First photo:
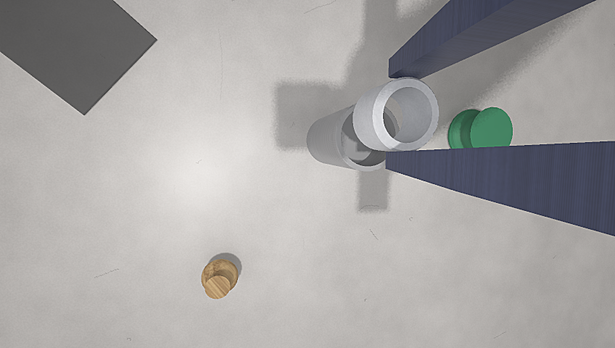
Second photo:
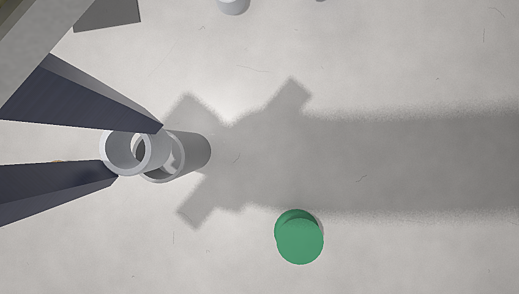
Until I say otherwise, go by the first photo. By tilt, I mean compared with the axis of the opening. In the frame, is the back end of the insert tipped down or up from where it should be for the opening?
down
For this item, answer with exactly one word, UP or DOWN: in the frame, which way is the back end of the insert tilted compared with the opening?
DOWN
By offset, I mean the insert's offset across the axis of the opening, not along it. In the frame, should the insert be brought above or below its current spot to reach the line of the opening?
Below
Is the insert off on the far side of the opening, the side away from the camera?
No
